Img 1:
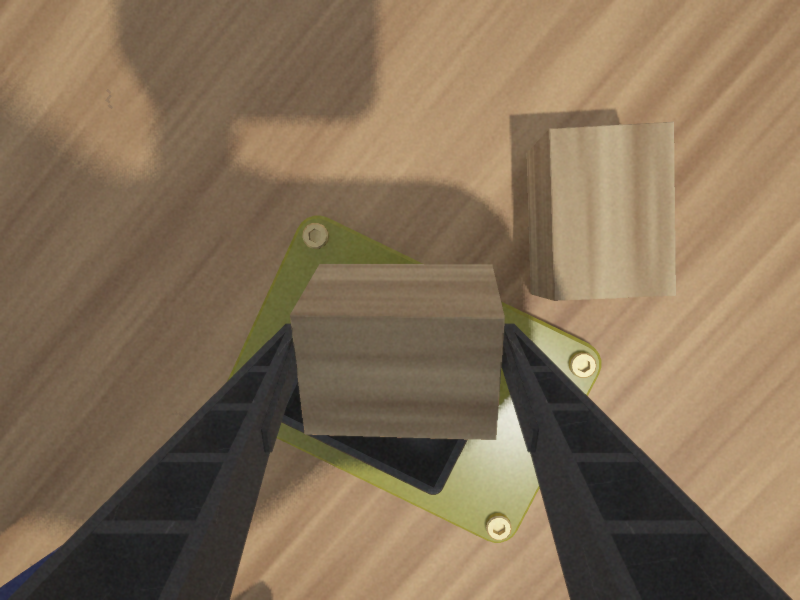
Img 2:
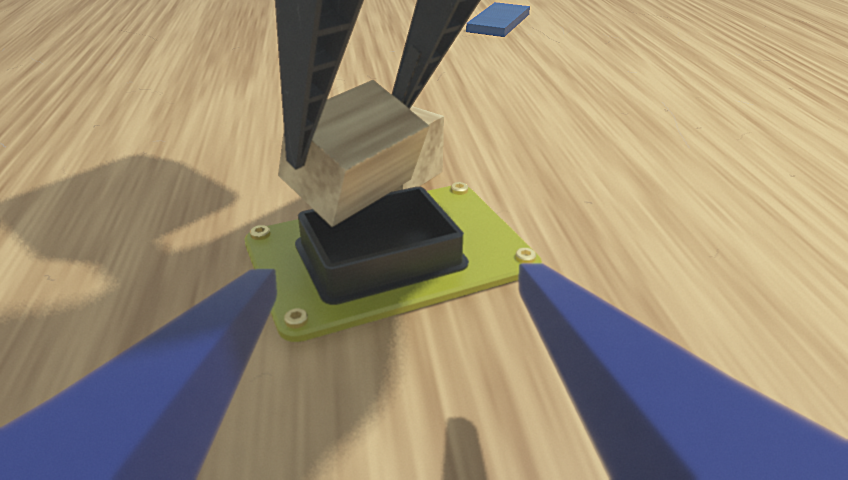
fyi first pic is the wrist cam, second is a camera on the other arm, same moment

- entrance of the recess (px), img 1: [384, 396]
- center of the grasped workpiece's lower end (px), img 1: [406, 318]
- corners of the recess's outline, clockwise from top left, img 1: [334, 303], [489, 378], [433, 487], [282, 414]
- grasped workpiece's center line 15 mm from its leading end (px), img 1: [401, 353]
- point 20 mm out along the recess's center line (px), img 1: [377, 421]
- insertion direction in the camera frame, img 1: [0.04, -0.07, 1.00]
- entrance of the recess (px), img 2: [379, 222]
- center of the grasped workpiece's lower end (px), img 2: [346, 178]
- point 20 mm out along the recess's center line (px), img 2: [376, 165]
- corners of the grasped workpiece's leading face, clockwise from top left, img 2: [277, 176], [359, 135], [410, 180], [332, 227]
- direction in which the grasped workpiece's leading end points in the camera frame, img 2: [-0.26, 0.62, 0.74]
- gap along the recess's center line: 6.8 mm
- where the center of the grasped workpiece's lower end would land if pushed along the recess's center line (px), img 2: [347, 195]
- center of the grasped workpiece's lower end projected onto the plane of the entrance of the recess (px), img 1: [406, 315]
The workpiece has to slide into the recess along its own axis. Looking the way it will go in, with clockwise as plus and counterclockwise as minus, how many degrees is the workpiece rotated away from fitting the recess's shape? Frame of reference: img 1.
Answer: -26°
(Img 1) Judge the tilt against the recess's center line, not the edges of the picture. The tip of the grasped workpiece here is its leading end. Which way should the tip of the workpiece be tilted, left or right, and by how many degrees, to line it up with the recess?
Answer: Left, 2 degrees
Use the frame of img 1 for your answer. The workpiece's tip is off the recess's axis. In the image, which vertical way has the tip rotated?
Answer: Up
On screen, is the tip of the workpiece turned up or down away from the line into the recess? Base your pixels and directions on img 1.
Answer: up
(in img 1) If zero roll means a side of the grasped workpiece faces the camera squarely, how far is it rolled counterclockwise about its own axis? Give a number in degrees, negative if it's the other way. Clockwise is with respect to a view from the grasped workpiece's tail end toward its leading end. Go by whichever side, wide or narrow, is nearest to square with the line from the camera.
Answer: +8
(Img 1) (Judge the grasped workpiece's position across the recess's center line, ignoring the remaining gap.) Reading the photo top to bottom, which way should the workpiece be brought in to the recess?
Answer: Toward the bottom
